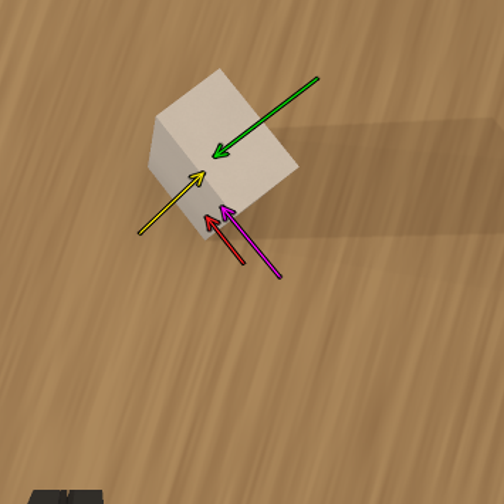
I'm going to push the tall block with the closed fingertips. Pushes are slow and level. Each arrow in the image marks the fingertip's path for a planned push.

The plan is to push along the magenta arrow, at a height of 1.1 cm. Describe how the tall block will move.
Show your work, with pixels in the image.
The push goes from (279, 277) to (222, 207).
In the image, it goes mostly up.
The center of mass is at (211, 166). Projected to the push's height, it's at (201, 182).
The push's line passes through the center of mass.
Pushing up, through the center of mass, slides it with almost no turn.
Answer: It slides along with almost no turn.
